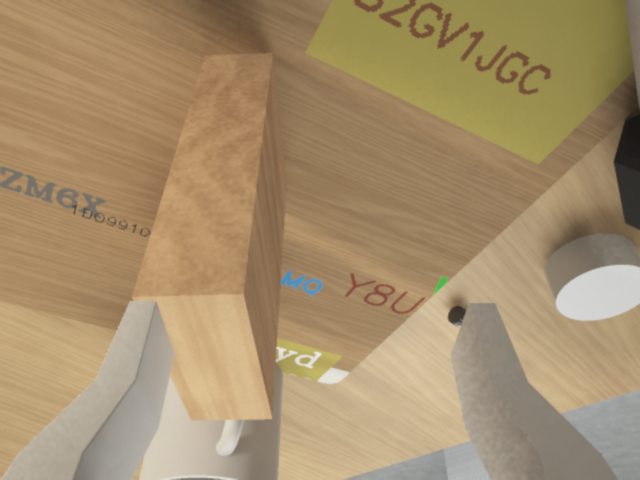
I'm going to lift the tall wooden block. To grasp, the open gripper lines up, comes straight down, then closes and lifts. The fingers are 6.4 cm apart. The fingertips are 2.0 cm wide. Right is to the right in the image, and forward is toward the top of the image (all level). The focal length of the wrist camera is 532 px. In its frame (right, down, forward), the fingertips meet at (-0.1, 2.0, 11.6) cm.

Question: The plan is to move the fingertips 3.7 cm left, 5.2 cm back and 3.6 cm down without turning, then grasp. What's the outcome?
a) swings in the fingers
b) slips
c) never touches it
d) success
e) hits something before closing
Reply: d

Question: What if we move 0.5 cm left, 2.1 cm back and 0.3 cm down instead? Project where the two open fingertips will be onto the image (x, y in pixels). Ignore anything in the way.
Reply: (164, 366) and (419, 367)

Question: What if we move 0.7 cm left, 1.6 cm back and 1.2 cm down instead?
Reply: (161, 325) and (412, 326)

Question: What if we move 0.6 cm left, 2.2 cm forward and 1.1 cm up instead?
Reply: (90, 312) and (457, 314)

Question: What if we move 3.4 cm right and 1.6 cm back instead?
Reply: (323, 367) and (589, 368)

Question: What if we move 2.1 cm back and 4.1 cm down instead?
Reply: (207, 254) and (421, 255)

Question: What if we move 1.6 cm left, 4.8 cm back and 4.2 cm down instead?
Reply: (172, 305) and (362, 306)
